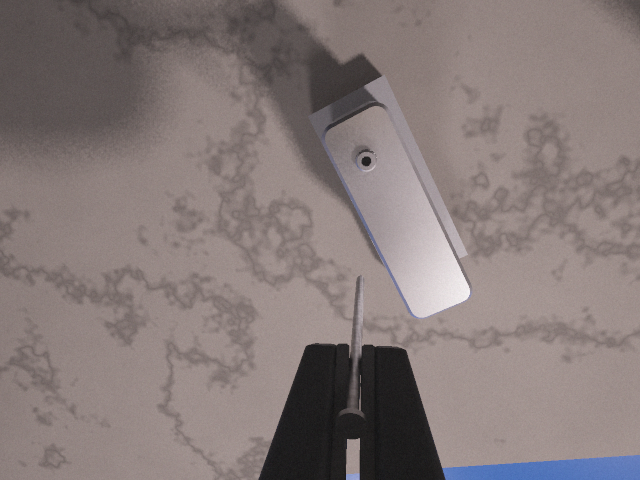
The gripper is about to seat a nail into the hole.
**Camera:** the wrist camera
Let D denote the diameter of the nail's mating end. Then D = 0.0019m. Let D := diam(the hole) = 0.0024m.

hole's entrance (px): (366, 161)
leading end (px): (360, 275)
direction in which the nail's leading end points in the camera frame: [0.10, -0.30, 0.95]
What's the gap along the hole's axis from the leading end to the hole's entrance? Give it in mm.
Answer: Can't tell exactly when looking along the axis: roughly 7 to 19 mm. A look from the side would settle it.
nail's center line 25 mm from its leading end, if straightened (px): (360, 324)
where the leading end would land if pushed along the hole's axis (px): (360, 257)
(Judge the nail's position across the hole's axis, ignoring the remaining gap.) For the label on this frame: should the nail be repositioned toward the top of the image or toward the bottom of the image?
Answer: Top
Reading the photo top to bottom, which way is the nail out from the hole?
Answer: Toward the bottom
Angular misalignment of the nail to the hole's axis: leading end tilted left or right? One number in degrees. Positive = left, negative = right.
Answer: -1
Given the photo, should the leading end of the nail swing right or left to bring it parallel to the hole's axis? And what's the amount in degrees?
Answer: 1° left
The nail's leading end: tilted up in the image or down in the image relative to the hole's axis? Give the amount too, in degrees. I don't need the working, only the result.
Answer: 1° up
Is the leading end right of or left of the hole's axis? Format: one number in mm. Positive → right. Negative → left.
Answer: -1
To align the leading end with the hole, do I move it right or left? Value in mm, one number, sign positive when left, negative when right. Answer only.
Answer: -1
